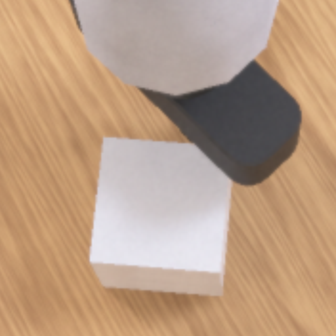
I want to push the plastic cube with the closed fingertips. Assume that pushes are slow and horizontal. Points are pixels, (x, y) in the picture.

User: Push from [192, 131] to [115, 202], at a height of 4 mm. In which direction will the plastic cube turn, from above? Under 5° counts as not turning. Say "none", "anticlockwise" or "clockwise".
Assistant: anticlockwise
